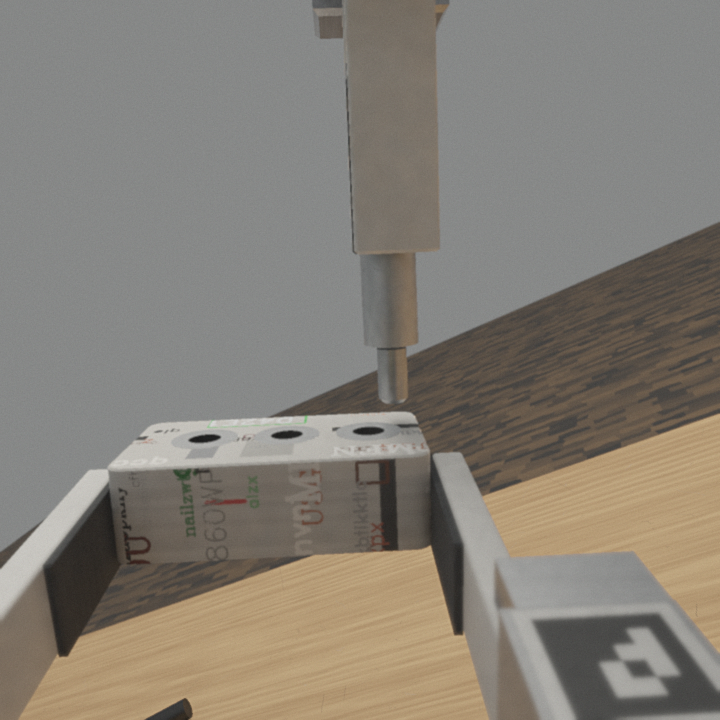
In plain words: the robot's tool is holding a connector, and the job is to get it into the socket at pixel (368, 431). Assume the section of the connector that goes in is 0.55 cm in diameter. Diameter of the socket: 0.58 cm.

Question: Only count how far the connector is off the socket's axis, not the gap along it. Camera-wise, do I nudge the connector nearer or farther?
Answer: nearer
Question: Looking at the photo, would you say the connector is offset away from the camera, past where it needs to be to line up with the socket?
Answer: Yes
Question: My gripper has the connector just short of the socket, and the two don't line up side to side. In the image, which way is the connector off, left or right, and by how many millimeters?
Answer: Right, 4.8 mm
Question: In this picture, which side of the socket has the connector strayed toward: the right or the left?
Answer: It has strayed toward the right.
